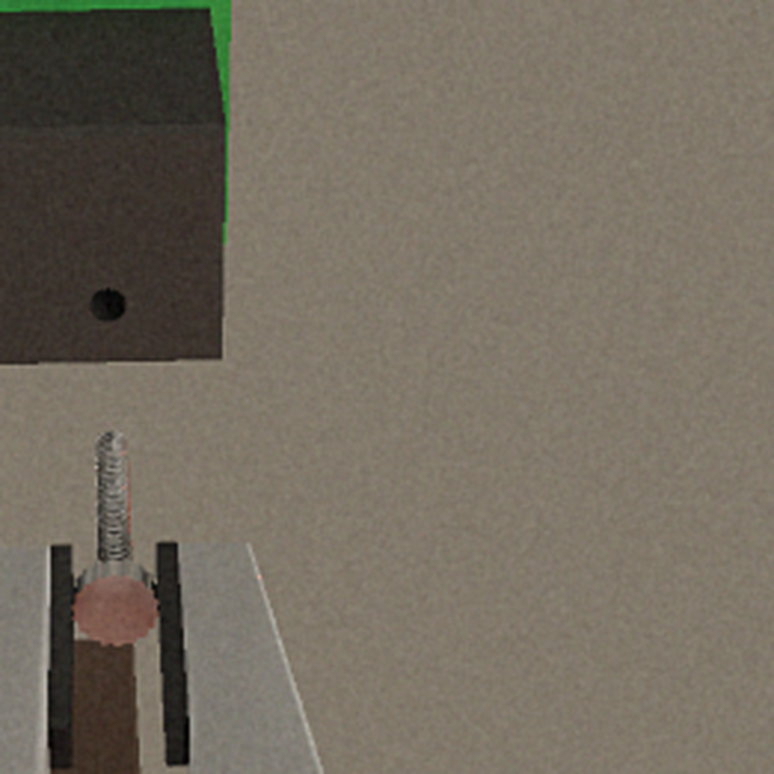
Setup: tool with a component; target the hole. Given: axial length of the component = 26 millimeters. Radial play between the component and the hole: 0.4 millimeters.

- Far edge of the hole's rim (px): (108,321)
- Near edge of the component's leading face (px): (111,429)
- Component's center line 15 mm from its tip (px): (113,533)
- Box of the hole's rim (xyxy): [89, 288, 126, 321]
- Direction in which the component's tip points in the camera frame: [-0.02, -0.61, 0.80]
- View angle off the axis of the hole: 27.5°

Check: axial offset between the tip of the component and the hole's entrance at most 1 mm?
No
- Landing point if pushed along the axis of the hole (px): (108,302)
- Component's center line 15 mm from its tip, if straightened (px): (113,534)
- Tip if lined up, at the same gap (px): (111,446)

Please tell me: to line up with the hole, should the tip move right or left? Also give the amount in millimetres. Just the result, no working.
0 mm
